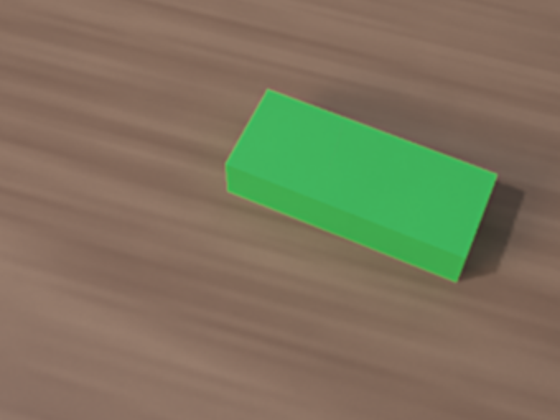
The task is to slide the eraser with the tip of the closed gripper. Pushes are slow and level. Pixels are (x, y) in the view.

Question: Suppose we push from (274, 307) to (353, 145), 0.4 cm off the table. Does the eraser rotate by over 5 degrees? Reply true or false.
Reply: true
